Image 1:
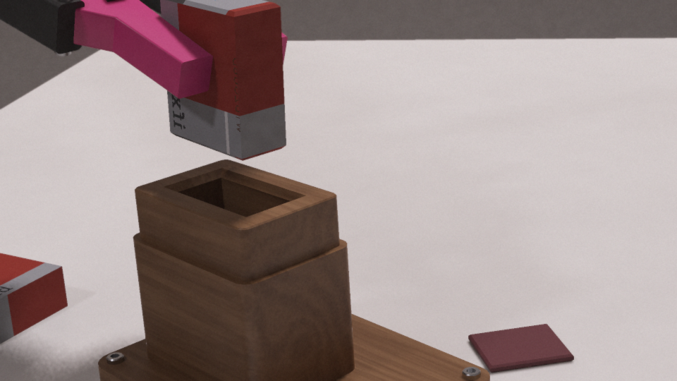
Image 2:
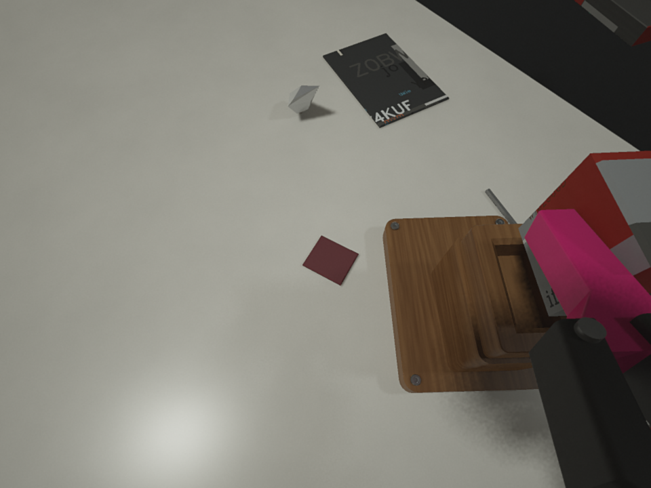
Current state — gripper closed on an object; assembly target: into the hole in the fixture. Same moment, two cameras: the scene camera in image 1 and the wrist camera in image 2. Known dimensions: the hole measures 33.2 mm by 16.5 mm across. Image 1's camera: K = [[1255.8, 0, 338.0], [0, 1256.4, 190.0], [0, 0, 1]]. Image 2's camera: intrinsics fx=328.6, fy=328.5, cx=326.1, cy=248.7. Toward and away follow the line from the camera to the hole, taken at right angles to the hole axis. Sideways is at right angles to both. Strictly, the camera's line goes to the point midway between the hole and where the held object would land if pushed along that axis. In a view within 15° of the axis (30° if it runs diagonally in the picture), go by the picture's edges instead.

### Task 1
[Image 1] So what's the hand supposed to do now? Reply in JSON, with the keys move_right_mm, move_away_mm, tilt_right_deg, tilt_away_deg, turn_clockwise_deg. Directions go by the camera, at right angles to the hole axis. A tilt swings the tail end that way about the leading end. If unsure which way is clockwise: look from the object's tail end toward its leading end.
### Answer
{"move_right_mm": 0.4, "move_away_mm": -0.5, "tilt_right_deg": -2, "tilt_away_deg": 2, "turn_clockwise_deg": 0}

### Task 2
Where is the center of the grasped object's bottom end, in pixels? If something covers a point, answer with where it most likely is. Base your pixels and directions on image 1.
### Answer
x=227, y=142

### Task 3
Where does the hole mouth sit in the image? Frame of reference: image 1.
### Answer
x=233, y=191

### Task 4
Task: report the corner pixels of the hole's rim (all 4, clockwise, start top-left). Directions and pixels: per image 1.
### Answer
x=173, y=186, x=220, y=171, x=295, y=195, x=247, y=213

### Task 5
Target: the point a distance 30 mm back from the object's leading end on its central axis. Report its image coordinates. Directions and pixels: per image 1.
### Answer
x=220, y=33

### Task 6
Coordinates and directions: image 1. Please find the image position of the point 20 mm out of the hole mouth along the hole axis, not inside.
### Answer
x=226, y=120

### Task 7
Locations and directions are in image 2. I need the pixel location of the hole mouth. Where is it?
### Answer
x=530, y=282

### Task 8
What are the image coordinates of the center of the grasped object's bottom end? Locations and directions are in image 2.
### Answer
x=553, y=269

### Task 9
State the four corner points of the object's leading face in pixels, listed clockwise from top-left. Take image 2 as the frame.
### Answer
x=520, y=232, x=557, y=230, x=590, y=312, x=549, y=314

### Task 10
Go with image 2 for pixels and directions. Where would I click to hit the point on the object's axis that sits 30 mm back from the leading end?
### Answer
x=623, y=221

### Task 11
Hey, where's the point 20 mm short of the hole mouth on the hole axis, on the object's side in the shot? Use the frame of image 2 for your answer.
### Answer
x=564, y=261

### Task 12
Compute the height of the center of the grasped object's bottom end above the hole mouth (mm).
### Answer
13.9 mm

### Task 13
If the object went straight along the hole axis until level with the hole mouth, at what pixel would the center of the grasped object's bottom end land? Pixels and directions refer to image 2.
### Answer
x=530, y=283

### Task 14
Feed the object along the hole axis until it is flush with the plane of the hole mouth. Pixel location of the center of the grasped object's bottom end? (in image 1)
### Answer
x=231, y=190

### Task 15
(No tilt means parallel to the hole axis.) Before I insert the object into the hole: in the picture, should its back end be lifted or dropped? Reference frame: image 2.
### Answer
Dropped
